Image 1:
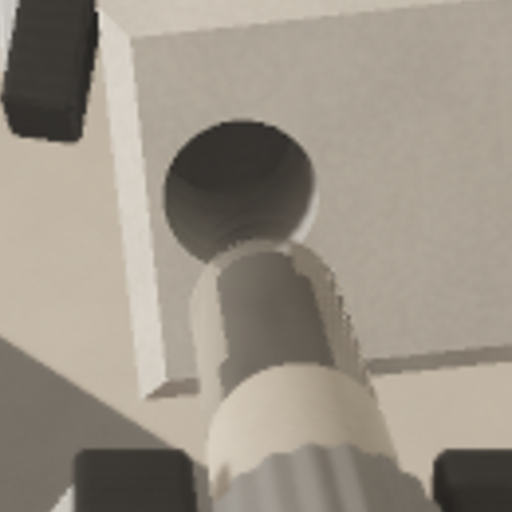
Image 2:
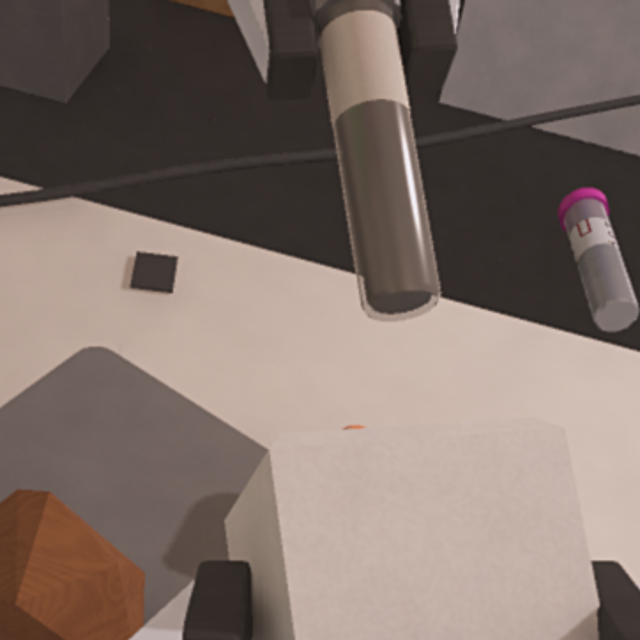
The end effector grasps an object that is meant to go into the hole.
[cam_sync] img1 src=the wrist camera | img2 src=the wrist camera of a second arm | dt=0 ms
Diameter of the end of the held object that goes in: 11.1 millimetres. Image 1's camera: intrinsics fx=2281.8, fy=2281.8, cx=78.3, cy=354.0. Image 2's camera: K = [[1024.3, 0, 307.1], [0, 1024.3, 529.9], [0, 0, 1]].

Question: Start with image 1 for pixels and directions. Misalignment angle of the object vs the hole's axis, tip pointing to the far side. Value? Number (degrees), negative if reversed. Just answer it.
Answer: 0
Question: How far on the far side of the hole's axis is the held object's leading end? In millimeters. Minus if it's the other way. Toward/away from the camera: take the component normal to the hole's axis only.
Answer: 2.4
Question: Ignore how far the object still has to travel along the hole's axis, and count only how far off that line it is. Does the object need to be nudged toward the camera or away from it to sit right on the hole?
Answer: Toward it
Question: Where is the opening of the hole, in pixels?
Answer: (240, 196)
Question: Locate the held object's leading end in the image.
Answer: (265, 306)
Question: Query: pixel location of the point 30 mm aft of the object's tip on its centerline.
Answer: (300, 459)
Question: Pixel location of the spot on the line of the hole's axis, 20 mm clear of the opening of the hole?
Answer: (258, 266)
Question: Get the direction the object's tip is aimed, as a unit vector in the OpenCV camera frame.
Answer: [0.01, -0.33, 0.94]
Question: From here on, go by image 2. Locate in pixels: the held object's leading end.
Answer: (402, 306)
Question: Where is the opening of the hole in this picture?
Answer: (435, 455)
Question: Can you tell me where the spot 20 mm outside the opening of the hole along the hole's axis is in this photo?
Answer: (411, 314)
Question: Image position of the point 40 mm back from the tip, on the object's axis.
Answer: (360, 53)
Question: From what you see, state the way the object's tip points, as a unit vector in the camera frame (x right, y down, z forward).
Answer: [0.13, 0.97, -0.20]
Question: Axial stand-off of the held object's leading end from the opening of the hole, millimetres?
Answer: 22.2 mm
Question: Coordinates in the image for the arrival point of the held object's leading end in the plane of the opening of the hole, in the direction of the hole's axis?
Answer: (427, 460)
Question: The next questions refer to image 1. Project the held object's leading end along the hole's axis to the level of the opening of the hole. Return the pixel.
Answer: (245, 224)
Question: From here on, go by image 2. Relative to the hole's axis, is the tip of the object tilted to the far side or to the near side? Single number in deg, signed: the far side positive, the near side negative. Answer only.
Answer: 0
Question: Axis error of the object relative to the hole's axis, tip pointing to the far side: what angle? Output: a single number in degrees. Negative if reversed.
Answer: 0
